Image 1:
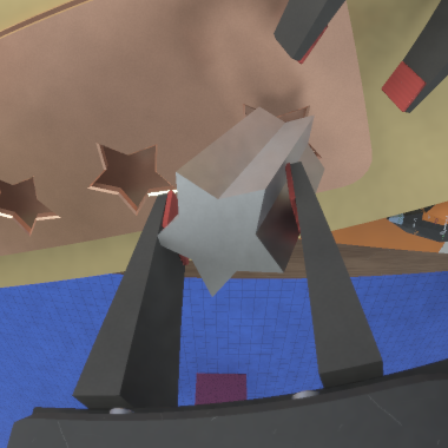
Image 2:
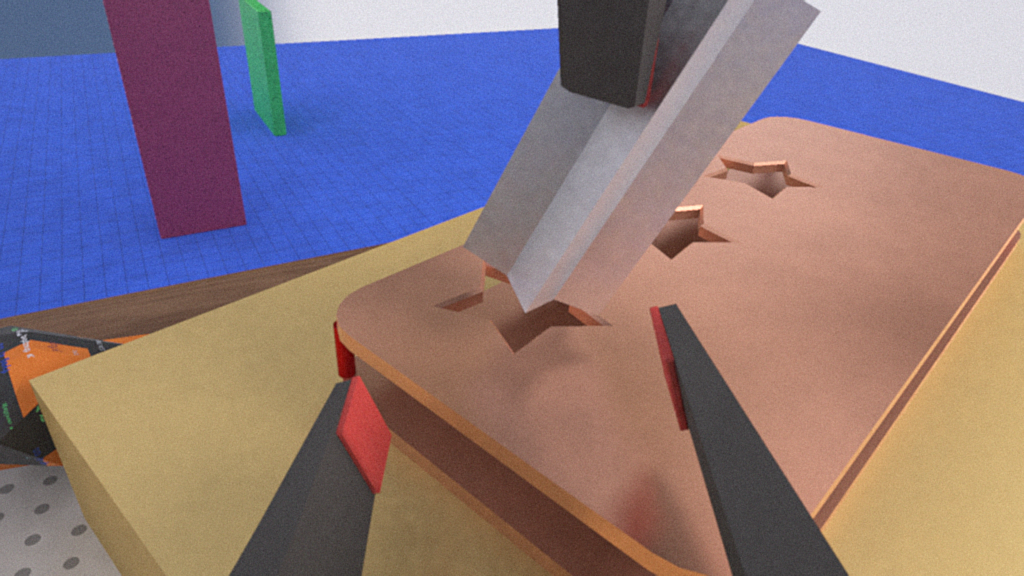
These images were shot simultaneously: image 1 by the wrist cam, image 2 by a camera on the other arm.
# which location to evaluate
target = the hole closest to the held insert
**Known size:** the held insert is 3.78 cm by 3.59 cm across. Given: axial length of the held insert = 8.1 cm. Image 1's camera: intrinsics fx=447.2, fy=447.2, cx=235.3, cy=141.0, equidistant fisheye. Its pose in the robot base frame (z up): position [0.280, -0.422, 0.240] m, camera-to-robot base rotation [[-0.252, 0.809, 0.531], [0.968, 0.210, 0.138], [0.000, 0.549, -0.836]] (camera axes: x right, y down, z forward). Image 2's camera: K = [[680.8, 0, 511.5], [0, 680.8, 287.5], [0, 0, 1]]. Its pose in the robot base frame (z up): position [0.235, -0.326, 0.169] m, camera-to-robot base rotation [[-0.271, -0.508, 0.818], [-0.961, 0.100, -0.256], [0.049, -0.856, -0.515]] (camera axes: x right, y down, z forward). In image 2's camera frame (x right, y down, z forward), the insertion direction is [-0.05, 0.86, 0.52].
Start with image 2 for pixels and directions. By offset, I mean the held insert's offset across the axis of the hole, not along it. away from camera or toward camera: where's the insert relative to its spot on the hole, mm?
toward camera, 8 mm
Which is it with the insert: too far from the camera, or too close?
Too close to the camera, 8 mm.
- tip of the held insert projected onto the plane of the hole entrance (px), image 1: (279, 129)
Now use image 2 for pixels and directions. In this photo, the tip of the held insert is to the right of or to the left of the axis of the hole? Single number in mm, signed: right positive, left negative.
2
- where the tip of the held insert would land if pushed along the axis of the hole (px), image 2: (530, 316)
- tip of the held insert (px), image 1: (282, 147)
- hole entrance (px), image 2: (524, 300)
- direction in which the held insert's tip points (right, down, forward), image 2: [-0.45, 0.72, 0.53]
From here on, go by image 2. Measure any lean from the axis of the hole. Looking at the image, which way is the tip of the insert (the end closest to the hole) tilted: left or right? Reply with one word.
left
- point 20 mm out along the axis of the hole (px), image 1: (276, 169)
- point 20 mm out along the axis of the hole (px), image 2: (529, 234)
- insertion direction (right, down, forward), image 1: [0.00, -0.55, 0.84]
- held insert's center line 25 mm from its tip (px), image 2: (584, 189)
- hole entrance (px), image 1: (273, 143)
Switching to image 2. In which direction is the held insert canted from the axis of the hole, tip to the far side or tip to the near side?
far side
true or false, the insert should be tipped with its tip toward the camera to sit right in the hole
true
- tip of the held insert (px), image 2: (534, 269)
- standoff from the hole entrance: 14 mm
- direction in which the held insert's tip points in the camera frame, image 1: [0.31, -0.27, 0.91]
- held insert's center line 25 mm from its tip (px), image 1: (268, 167)
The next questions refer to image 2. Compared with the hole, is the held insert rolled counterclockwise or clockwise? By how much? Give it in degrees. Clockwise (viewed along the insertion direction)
0°
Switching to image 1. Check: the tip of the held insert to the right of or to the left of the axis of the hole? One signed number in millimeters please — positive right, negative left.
4
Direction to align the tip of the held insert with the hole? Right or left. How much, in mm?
4 mm left
